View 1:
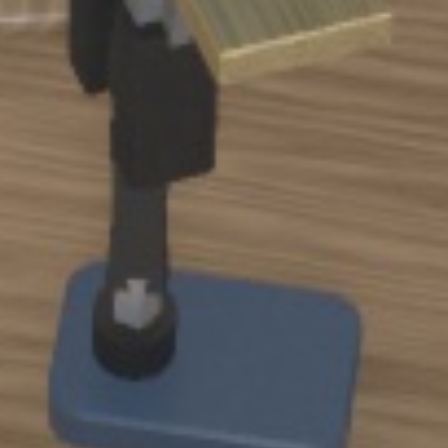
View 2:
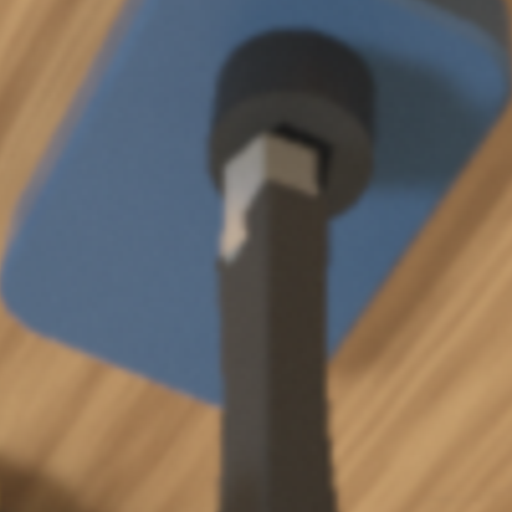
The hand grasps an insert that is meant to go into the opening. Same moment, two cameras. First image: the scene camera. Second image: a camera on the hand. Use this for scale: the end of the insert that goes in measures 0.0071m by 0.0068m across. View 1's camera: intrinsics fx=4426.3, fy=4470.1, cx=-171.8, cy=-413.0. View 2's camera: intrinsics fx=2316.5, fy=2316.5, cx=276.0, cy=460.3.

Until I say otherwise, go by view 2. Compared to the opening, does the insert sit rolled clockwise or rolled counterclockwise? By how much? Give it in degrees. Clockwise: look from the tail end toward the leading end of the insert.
Counterclockwise, 2 degrees

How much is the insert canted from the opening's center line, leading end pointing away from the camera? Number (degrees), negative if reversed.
-1

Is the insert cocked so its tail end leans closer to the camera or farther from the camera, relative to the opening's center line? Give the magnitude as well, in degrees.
Farther, 1 degree

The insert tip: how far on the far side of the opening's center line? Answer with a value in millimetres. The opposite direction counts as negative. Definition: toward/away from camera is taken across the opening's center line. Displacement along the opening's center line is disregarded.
-0.2

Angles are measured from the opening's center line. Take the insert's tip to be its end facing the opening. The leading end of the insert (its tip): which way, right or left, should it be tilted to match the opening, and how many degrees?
Right, 3°

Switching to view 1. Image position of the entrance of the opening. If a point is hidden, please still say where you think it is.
[134, 310]

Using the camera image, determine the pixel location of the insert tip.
[135, 312]

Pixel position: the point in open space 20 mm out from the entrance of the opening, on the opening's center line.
[136, 231]

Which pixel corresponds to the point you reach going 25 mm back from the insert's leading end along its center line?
[139, 203]

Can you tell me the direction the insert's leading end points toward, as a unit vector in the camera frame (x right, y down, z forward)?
[0.02, 0.75, 0.66]

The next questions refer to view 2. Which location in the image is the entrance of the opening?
[290, 161]

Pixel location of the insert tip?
[273, 169]

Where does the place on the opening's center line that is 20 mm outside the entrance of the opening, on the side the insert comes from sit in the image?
[276, 326]

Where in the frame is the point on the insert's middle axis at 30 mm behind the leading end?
[274, 440]

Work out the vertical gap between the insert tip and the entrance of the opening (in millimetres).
1.5 mm

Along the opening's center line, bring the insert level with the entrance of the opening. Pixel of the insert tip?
[274, 157]

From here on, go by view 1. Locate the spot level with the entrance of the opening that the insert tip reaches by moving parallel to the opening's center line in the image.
[135, 317]
